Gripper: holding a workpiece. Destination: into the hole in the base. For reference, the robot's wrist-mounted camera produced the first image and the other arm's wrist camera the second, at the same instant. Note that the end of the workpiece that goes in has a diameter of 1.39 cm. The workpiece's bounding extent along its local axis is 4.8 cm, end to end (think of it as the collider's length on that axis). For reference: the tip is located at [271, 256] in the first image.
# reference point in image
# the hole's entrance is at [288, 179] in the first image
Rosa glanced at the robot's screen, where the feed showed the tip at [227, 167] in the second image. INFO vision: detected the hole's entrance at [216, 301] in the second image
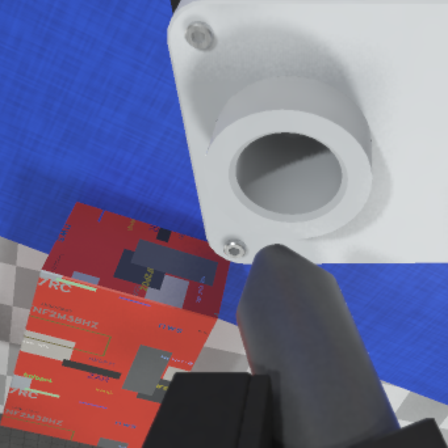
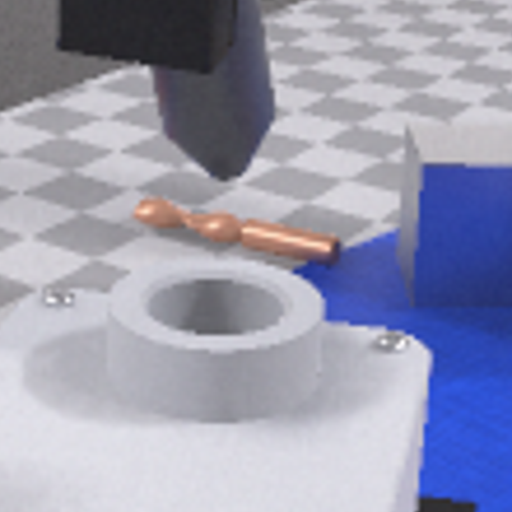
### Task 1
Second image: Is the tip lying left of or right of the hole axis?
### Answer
Right
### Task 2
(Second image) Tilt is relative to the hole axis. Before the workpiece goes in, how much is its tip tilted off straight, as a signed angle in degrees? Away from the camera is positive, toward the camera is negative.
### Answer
+20°
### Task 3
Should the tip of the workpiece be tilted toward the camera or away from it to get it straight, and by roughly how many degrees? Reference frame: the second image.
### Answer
Toward the camera, 20°
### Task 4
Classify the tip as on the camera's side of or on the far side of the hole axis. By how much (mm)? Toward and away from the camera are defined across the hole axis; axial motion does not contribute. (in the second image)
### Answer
Far side, 0.5 mm
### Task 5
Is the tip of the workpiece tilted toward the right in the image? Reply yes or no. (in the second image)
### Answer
yes
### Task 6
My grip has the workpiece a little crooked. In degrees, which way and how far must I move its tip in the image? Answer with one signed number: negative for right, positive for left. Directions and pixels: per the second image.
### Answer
9°
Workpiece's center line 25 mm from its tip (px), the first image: [329, 418]
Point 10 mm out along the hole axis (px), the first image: [282, 221]
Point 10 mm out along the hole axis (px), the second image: [218, 228]
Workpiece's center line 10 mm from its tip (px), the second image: [216, 103]
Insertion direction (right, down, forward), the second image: [-0.03, 0.98, 0.21]
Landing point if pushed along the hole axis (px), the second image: [223, 299]
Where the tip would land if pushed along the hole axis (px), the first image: [283, 175]
